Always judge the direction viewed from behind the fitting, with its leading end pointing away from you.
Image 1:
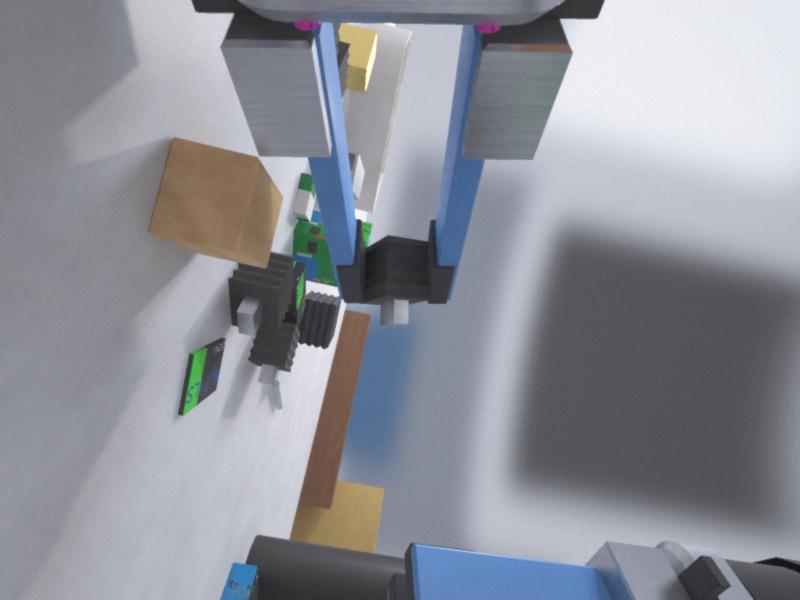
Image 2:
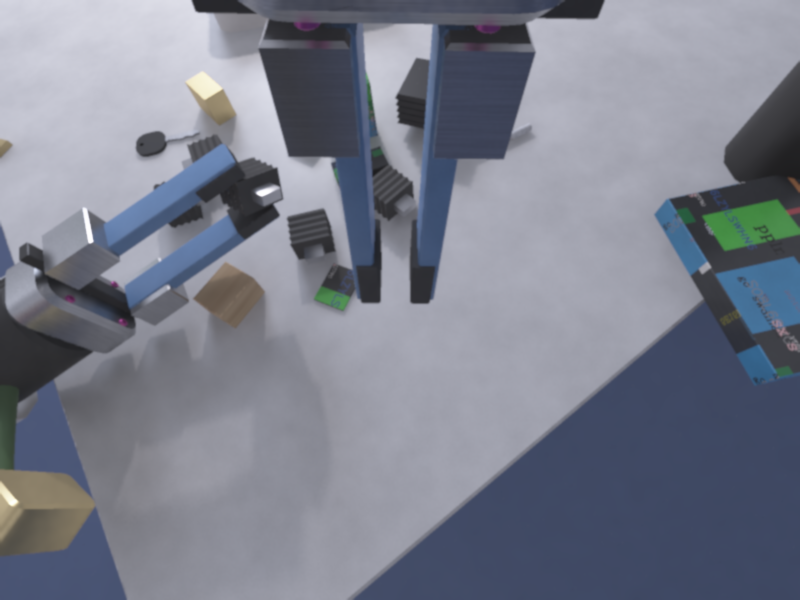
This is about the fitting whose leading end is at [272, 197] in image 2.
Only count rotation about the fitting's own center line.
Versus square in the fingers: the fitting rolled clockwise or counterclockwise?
counterclockwise
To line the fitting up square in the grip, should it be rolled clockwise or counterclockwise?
clockwise
